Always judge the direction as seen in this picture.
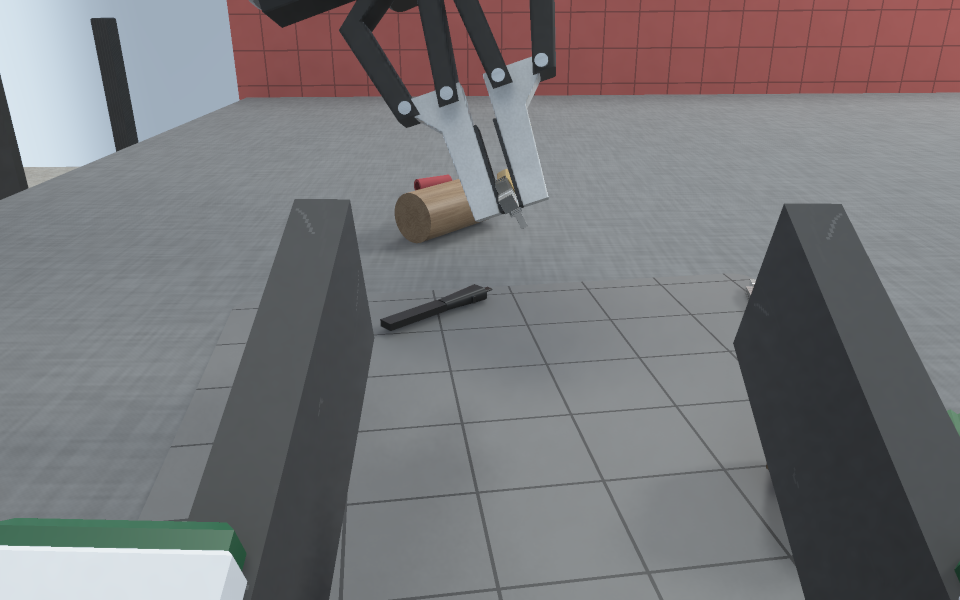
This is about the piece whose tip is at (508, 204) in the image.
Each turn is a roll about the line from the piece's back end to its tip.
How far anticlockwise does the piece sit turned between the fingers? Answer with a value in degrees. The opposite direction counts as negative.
10
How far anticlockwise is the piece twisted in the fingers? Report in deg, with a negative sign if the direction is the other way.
10
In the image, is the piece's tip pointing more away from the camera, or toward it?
toward
